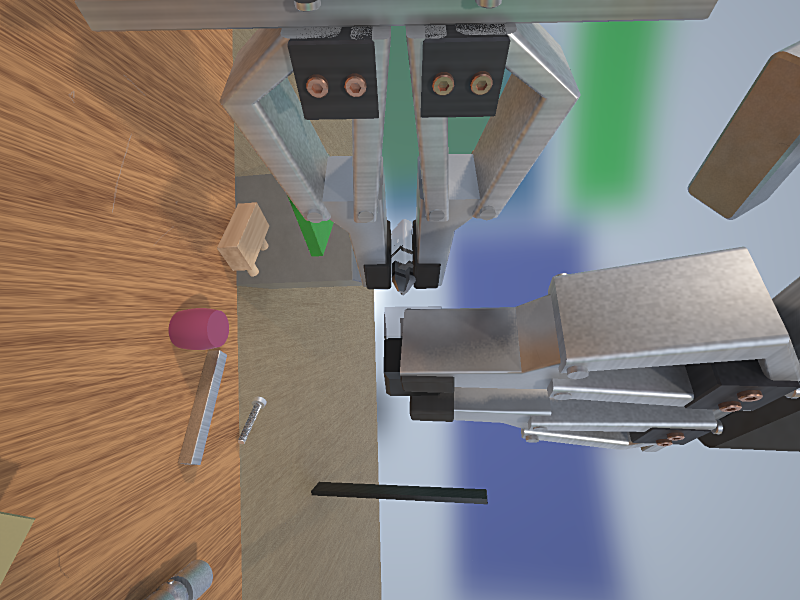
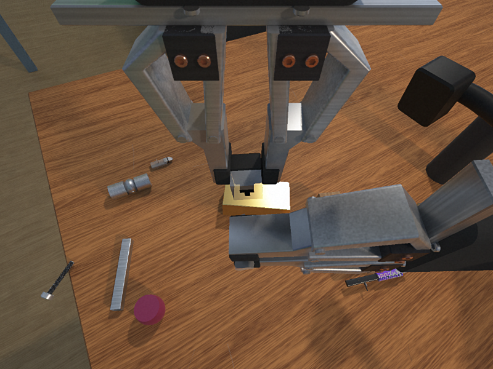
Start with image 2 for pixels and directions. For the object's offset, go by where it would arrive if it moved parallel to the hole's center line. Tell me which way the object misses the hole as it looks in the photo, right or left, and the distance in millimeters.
Left, 2.0 millimeters

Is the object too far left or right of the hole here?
left

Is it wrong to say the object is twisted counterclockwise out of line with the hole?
No

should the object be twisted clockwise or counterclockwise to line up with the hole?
clockwise

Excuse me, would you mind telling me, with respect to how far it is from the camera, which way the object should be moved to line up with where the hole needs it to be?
Nearer the camera

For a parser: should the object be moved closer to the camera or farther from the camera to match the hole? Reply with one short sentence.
It should be moved closer to the camera.

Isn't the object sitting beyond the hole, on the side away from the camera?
Yes
